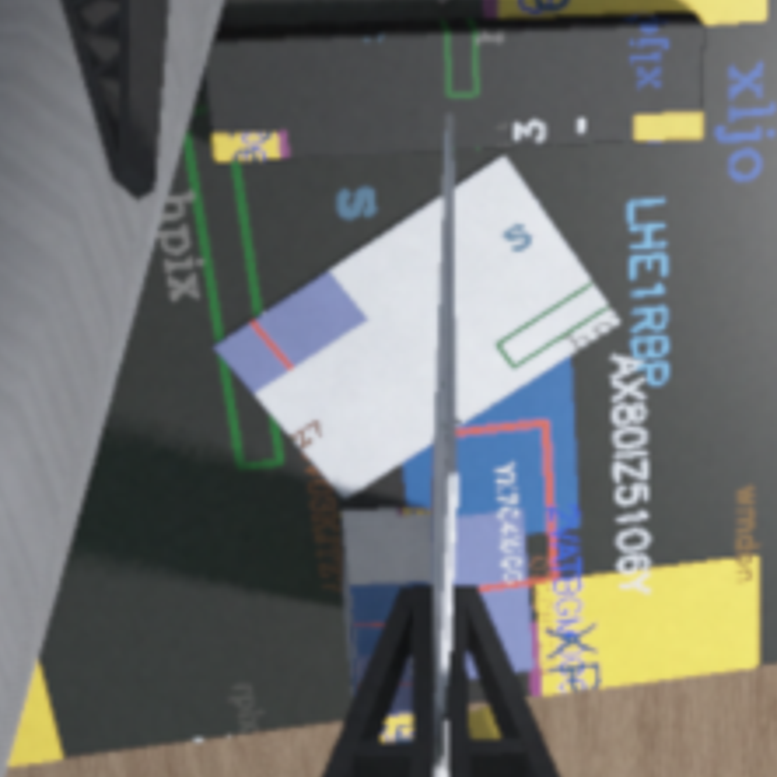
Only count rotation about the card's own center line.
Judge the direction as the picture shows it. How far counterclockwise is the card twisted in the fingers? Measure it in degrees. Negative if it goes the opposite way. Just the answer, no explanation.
-3
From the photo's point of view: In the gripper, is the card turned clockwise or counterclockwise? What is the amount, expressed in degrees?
clockwise, 3 deg
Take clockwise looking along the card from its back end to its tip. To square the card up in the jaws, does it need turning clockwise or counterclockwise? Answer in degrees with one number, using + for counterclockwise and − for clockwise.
+3
